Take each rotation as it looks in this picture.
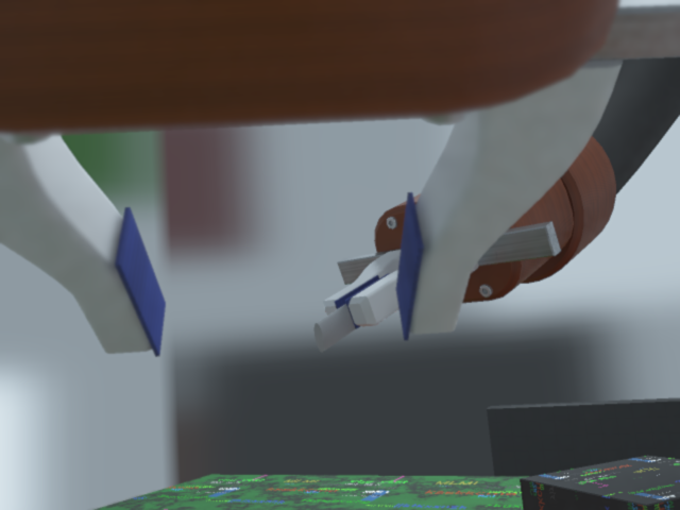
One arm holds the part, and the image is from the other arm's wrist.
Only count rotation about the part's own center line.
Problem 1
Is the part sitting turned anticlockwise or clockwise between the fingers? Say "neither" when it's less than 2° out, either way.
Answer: clockwise
